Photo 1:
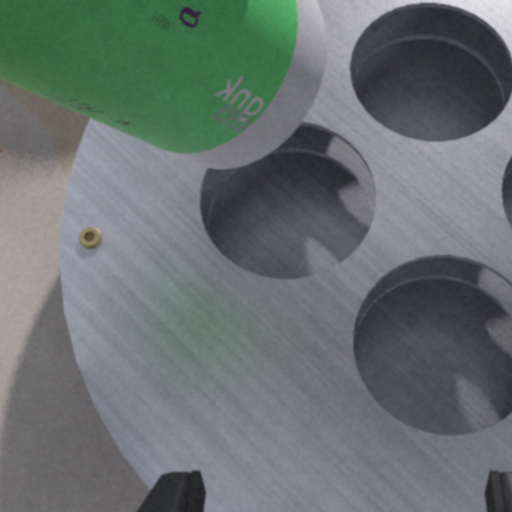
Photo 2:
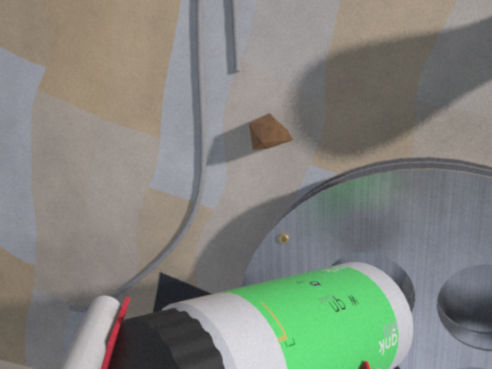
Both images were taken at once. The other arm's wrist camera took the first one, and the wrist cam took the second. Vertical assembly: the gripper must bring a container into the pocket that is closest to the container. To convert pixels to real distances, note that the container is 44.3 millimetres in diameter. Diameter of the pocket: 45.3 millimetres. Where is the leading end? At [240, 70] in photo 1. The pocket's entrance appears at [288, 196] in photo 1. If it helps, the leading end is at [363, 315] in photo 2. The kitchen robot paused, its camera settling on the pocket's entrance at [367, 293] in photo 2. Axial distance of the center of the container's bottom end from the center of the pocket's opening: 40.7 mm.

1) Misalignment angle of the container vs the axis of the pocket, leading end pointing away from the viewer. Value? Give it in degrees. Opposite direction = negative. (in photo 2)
10
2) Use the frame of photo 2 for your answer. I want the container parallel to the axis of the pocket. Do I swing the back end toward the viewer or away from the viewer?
away
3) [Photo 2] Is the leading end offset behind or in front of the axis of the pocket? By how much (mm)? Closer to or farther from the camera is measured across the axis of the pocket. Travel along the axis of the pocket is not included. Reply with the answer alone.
12.6 mm in front
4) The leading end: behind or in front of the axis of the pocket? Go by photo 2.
in front
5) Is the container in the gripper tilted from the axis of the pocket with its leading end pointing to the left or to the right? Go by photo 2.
right
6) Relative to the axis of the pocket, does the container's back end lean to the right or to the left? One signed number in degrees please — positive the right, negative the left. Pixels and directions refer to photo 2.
-28
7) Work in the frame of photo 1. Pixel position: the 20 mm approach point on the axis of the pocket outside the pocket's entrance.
[283, 158]
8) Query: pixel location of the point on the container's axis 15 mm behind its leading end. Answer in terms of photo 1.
[197, 42]
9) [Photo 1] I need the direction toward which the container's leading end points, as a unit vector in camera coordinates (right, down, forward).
[0.45, 0.14, 0.88]
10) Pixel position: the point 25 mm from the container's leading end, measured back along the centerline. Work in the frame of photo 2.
[327, 329]
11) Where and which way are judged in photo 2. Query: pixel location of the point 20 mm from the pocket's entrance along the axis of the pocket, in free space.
[364, 314]
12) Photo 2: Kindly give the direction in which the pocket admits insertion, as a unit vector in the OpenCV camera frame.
[0.33, -0.27, 0.90]
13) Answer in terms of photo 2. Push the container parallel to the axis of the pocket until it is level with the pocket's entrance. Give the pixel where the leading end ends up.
[370, 271]
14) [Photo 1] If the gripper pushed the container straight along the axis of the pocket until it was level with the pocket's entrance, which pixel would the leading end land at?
[257, 163]
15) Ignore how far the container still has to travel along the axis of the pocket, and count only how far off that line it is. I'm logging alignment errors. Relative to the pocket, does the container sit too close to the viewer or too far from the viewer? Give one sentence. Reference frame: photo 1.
It sits too far from the viewer.
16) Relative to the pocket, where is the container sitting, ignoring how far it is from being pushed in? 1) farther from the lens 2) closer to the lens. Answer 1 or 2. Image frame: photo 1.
1
